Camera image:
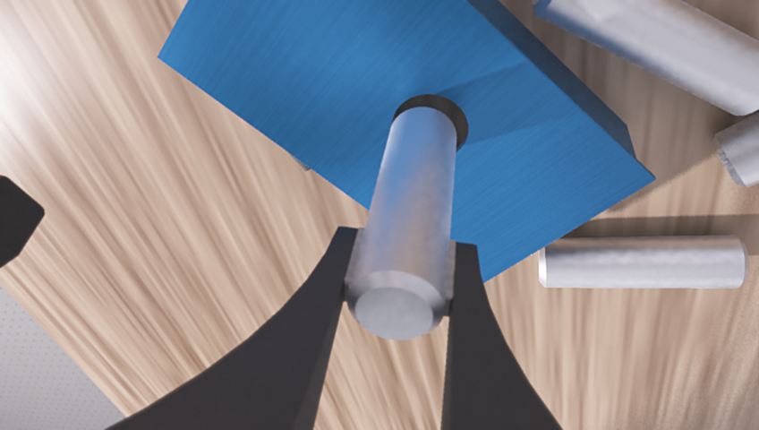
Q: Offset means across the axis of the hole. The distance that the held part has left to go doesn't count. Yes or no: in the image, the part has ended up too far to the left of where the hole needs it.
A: Yes
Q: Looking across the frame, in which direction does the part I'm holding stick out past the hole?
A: To the left.
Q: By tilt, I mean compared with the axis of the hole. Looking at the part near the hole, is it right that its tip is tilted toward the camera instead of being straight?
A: No
